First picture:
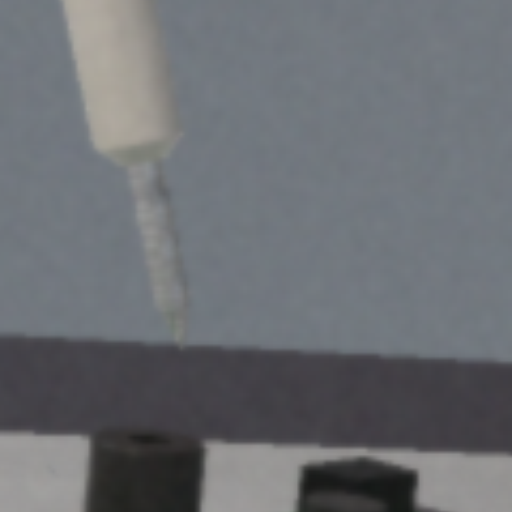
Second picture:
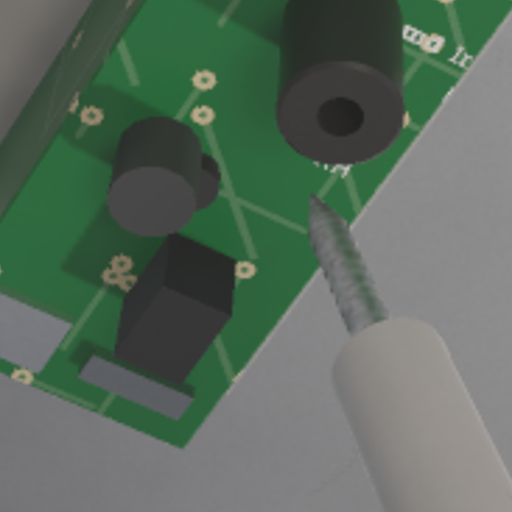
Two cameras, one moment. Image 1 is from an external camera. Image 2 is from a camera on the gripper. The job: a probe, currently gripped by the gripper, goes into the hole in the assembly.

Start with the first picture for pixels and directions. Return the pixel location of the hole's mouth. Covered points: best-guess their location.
(149, 439)
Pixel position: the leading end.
(183, 348)
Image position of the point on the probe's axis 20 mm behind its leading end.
(138, 135)
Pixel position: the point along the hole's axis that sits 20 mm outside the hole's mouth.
(171, 226)
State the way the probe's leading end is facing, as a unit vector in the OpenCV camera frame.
[0.15, 0.96, 0.23]
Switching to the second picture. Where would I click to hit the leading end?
(311, 195)
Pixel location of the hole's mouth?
(340, 117)
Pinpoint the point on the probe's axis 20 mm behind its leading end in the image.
(389, 370)
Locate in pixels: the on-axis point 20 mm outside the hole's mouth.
(336, 288)
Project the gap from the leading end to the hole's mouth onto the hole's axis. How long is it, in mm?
8.8 mm
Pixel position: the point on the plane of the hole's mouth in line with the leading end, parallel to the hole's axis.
(314, 125)
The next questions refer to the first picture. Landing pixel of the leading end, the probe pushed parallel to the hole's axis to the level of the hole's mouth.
(173, 441)
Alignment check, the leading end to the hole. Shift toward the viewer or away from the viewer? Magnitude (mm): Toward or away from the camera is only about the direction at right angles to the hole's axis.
0.4 mm toward
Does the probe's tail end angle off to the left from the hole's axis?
yes
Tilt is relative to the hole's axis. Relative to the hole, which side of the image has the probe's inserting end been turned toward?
Right
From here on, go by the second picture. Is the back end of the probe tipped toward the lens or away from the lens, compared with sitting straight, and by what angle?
Toward the lens, 3°
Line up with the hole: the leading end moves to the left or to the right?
right
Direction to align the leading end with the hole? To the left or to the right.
right
